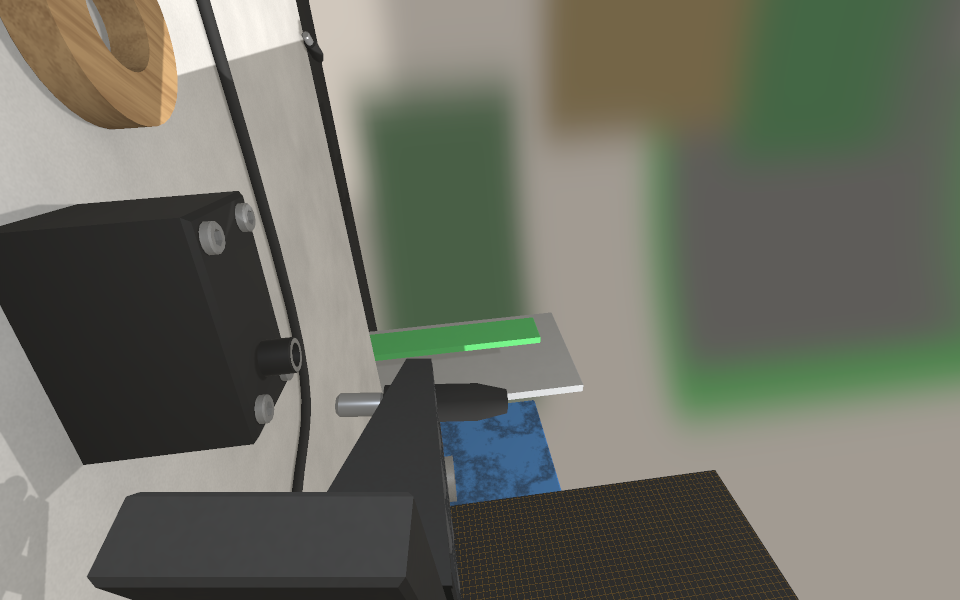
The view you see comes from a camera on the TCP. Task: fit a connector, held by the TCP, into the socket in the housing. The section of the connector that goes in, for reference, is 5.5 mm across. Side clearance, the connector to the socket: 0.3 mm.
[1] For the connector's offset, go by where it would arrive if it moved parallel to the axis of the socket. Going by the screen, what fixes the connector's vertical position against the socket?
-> Bring it higher
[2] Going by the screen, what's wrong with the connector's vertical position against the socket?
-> It's low
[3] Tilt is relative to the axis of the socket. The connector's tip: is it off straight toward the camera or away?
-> Toward, by 1.7°.
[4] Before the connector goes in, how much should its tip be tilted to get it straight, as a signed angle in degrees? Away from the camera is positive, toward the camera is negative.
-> +1.7°
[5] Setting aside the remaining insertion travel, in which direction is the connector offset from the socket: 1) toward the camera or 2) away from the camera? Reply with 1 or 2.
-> 1
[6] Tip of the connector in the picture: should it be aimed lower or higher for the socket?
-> lower
